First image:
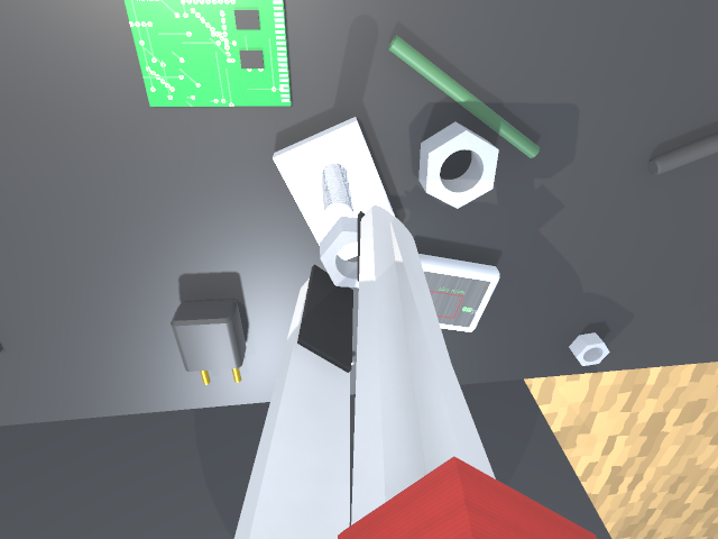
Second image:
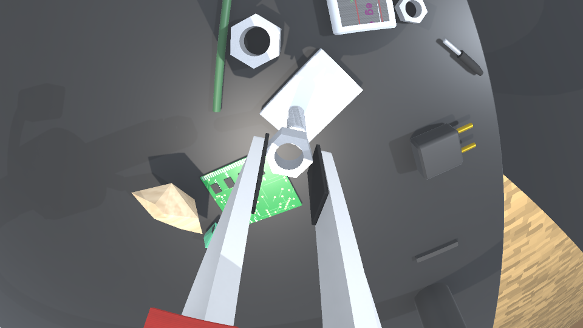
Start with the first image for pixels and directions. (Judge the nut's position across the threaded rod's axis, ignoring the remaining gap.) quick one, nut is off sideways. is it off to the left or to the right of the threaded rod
to the right
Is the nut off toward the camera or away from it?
toward
